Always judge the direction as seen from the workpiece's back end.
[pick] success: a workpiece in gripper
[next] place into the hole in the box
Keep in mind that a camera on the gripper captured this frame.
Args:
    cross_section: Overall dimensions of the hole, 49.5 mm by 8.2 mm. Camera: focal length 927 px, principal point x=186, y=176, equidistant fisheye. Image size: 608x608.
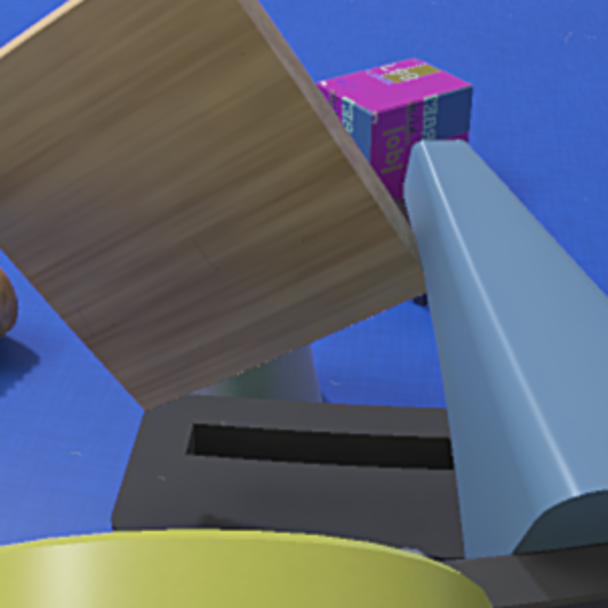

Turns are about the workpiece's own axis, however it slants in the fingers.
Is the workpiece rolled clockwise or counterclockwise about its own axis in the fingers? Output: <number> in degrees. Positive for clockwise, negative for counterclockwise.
13
